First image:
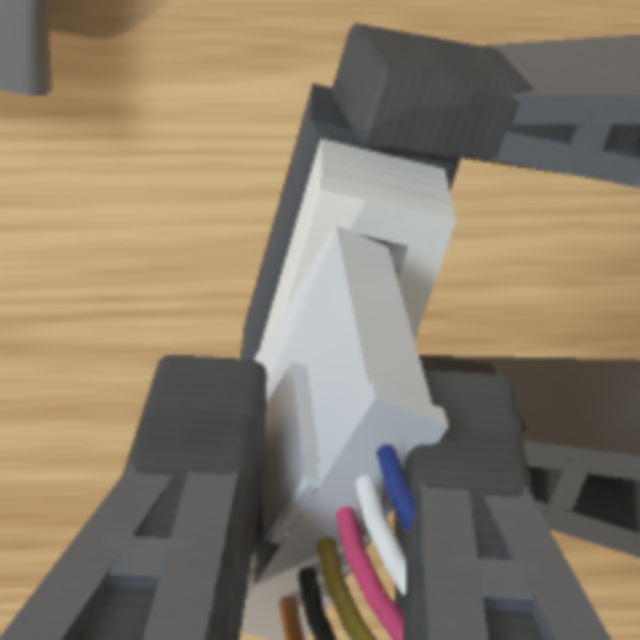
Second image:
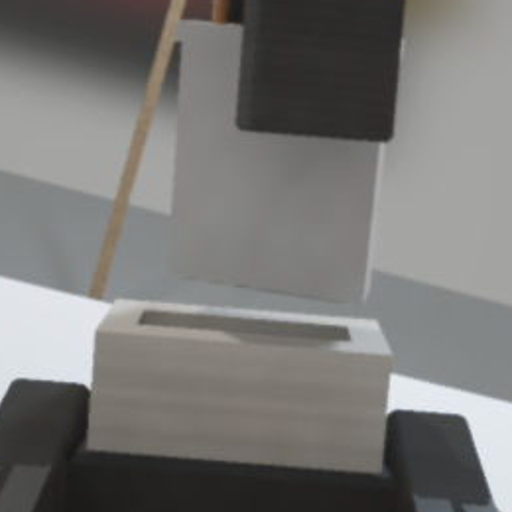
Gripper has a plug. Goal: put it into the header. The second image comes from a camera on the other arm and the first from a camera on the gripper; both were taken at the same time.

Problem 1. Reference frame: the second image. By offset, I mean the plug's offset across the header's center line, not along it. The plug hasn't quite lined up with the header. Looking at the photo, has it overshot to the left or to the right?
It has overshot to the right.

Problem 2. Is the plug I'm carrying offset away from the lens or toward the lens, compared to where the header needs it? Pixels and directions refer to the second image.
It's offset away from the lens.

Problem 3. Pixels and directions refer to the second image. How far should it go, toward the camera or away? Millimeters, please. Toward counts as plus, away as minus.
+4.6 mm

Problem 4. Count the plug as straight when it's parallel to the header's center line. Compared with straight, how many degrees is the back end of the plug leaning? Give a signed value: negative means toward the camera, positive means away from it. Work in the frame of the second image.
-6°

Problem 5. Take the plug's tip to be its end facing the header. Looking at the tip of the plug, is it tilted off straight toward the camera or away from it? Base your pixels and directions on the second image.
Away

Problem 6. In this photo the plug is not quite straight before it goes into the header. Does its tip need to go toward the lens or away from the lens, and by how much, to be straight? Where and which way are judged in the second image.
Toward the lens, 6°
